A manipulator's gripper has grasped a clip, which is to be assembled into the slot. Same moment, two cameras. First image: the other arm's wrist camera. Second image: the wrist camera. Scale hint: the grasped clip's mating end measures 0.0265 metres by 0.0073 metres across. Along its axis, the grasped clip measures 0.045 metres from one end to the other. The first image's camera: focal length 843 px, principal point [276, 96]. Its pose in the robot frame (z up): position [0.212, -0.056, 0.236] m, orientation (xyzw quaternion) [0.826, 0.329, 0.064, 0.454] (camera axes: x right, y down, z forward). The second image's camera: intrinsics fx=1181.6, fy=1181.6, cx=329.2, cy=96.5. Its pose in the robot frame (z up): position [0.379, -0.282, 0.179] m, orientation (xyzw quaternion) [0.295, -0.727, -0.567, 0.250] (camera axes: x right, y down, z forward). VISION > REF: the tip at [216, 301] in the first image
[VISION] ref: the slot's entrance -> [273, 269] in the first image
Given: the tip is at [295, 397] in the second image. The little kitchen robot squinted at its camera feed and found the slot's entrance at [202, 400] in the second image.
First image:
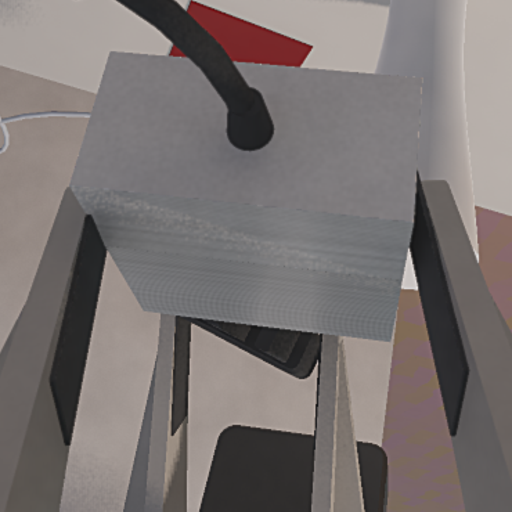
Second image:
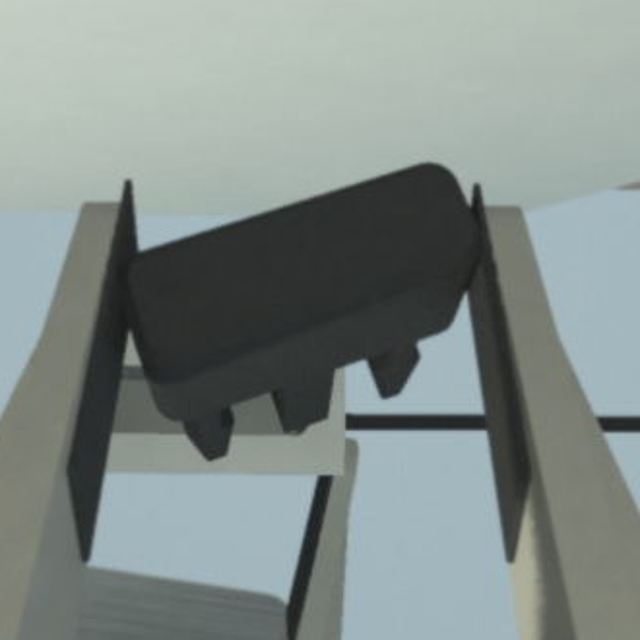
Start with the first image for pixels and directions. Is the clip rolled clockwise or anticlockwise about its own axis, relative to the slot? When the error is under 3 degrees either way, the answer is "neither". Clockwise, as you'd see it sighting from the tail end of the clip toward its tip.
anticlockwise

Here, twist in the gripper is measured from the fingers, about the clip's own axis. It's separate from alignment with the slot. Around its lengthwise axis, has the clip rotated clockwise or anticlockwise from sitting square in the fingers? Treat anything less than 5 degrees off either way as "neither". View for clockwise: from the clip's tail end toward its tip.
anticlockwise

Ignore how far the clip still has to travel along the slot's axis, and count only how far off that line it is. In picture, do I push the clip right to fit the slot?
Yes

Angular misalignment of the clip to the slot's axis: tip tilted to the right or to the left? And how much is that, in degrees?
left, 7 degrees

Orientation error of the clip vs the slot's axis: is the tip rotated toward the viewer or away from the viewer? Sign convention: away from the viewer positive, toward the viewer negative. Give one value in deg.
-9

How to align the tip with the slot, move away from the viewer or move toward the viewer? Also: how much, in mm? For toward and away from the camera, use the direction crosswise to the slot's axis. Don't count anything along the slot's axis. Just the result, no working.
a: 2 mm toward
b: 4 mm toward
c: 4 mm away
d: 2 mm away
b

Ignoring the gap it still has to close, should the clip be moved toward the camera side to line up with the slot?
Yes
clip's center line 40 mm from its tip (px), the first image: [253, 327]
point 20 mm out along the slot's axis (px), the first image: [280, 311]
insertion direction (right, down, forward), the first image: [-0.06, -0.54, -0.84]
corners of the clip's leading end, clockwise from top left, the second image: [188, 401], [380, 336], [402, 393], [206, 462]
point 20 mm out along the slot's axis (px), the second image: [199, 389]
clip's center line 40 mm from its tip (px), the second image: [302, 275]
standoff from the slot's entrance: 17 mm
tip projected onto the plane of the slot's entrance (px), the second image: [287, 406]
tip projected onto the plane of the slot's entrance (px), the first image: [203, 264]
